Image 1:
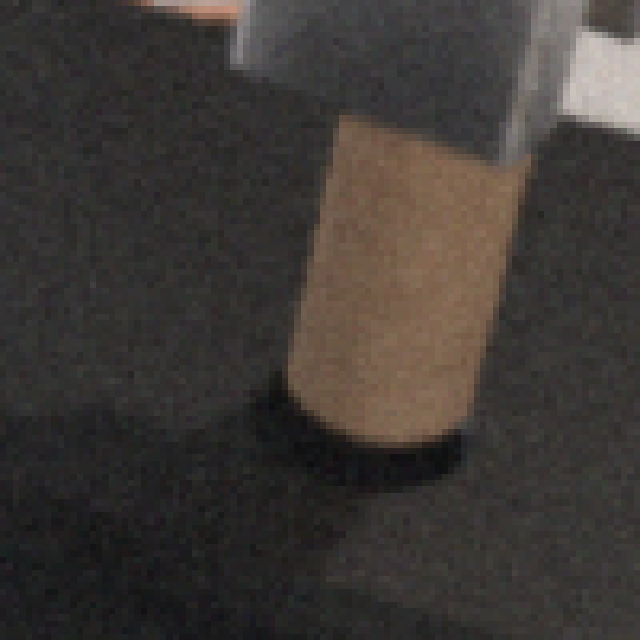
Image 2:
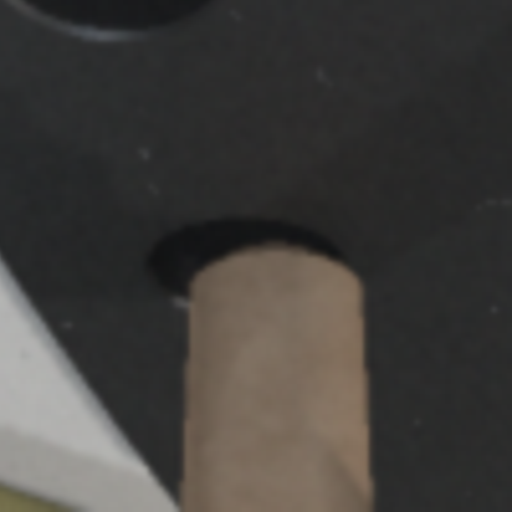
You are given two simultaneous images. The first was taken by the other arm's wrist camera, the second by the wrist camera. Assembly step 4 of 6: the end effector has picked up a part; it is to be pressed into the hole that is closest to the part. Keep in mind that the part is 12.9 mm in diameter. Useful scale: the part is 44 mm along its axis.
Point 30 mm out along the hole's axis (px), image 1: (441, 58)
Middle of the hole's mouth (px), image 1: (358, 425)
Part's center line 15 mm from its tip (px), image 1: (414, 231)
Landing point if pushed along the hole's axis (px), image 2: (276, 271)
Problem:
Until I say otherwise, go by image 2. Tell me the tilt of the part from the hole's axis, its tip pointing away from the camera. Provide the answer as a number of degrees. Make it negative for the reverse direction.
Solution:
0
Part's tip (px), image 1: (373, 409)
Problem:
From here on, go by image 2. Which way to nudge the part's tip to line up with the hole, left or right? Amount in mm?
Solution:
2.3 mm left
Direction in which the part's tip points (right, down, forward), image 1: [-0.05, 0.76, 0.64]
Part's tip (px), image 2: (276, 273)
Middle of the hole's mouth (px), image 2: (246, 271)
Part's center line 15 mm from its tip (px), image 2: (276, 438)
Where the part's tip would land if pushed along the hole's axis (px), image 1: (373, 411)
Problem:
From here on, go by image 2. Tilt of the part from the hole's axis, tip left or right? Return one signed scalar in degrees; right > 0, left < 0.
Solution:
0
